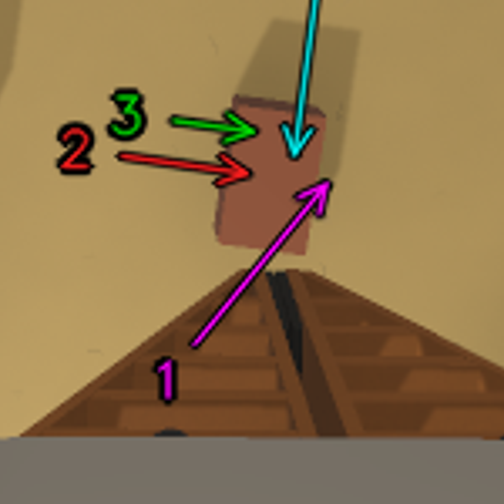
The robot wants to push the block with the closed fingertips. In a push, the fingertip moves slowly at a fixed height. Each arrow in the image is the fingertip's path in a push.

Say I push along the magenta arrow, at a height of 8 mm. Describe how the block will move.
It slides, and turns counterclockwise by about 30° (seen from above).
